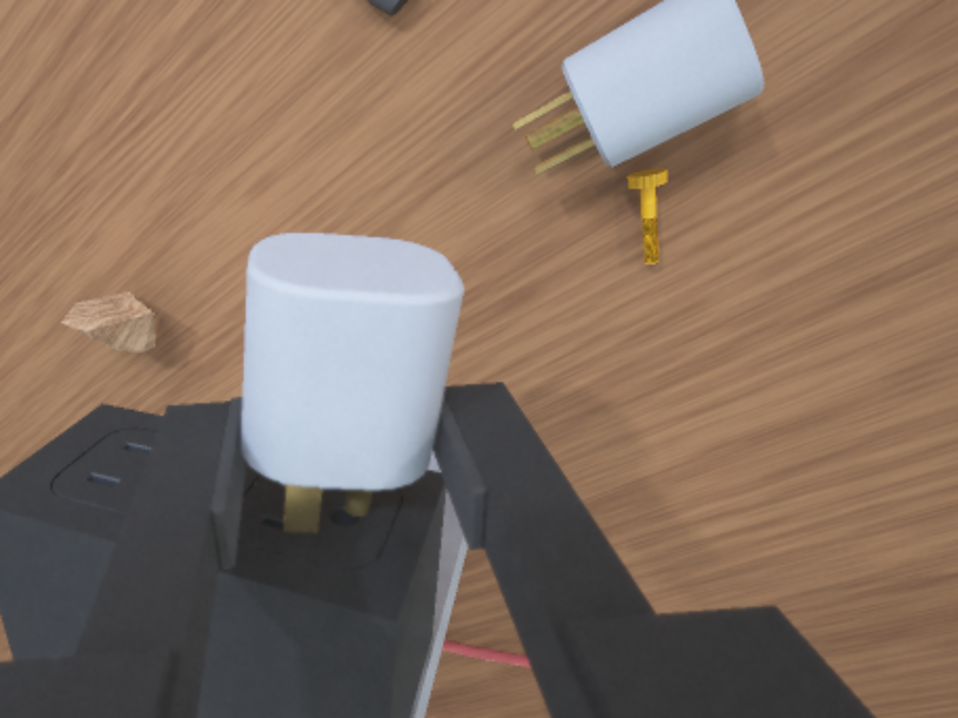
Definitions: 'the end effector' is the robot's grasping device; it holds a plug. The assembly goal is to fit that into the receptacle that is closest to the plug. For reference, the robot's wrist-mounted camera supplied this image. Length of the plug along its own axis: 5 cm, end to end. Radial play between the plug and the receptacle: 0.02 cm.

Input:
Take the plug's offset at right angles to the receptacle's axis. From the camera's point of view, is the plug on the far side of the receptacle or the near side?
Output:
The near side

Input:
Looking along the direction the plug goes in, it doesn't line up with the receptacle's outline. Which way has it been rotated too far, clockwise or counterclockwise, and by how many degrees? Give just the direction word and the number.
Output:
counterclockwise 23

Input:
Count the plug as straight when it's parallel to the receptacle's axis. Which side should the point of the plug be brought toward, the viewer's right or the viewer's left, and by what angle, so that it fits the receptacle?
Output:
The viewer's right, 5°

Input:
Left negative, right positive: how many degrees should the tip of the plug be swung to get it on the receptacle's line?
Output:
5°

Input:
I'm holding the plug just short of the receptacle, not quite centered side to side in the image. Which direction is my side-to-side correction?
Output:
Leftward.

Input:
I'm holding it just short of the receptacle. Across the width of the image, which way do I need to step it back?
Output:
To the left.

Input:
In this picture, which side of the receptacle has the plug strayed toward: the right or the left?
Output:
It has strayed toward the right.

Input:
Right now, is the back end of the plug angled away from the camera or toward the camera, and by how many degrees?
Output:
Toward the camera, 2 degrees

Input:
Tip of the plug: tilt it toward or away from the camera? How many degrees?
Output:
Toward, 2°
